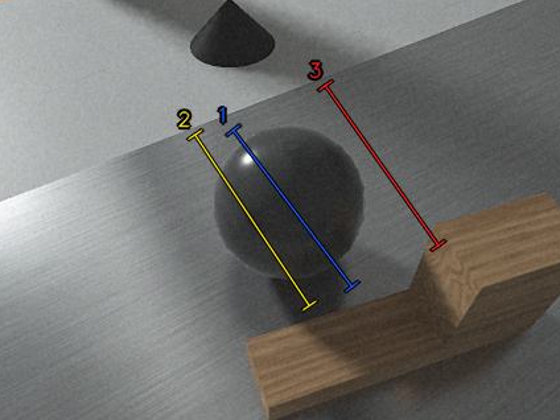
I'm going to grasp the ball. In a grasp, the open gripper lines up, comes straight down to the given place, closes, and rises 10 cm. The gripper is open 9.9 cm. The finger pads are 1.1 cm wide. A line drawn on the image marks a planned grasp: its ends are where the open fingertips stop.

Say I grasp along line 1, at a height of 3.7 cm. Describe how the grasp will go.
It's held firmly, and lifts cleanly.
